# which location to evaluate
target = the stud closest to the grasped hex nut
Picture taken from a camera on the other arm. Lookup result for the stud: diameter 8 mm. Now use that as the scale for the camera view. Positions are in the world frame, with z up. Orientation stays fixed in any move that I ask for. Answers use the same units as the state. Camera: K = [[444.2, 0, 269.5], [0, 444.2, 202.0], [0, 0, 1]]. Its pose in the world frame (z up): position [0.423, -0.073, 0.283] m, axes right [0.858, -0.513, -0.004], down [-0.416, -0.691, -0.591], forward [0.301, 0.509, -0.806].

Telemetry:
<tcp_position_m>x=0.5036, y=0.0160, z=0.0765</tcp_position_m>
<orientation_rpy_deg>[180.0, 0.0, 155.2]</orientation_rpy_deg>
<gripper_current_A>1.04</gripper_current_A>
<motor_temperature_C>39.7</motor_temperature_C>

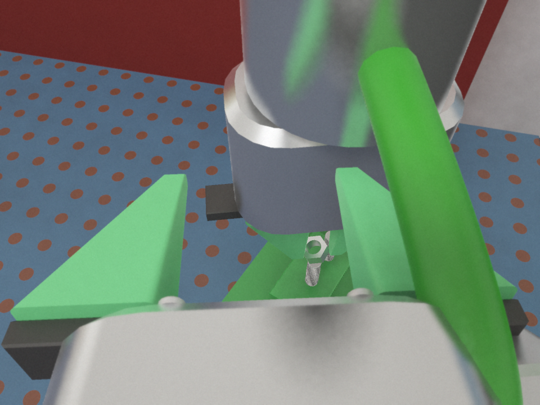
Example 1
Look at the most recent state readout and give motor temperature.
39.7 C
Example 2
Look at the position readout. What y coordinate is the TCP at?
0.0160 m
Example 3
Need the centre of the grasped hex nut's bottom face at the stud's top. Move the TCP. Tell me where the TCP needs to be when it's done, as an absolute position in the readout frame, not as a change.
x=0.5039, y=0.0165, z=0.0655
